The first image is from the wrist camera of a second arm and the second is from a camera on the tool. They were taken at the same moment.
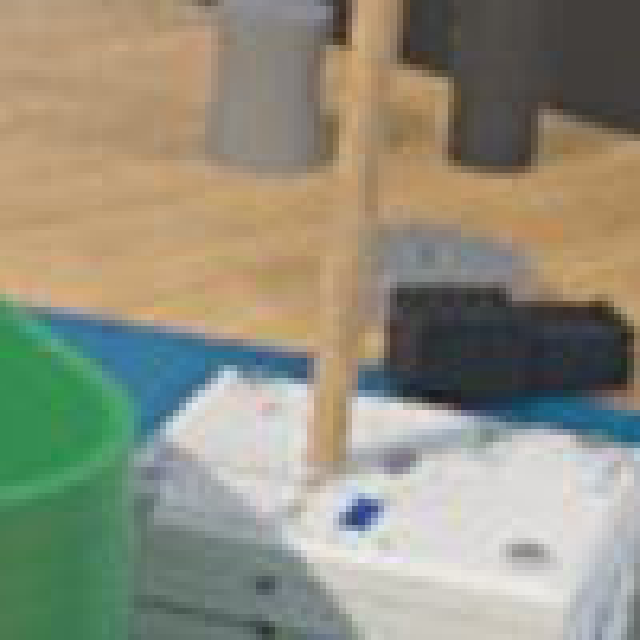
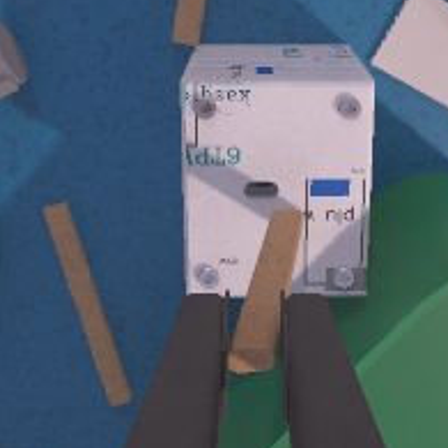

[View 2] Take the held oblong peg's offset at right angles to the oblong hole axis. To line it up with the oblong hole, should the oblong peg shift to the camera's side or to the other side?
the camera's side
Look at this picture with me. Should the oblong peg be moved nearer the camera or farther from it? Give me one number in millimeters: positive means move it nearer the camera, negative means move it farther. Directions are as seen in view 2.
+6.5 mm
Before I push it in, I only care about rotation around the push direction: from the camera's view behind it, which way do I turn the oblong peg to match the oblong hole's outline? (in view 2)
Clockwise
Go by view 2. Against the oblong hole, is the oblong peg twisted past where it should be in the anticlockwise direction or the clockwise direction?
anticlockwise
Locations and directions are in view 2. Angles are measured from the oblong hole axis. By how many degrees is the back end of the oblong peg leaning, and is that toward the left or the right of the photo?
7°, toward the left.
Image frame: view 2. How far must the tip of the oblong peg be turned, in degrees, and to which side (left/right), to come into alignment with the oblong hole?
7 degrees, left
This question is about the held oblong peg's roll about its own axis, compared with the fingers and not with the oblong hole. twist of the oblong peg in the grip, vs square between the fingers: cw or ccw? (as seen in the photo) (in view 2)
ccw
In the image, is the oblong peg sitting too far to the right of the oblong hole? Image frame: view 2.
Yes
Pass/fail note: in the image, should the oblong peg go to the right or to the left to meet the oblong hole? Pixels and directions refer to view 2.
To the left
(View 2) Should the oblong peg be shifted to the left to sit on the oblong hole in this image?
Yes
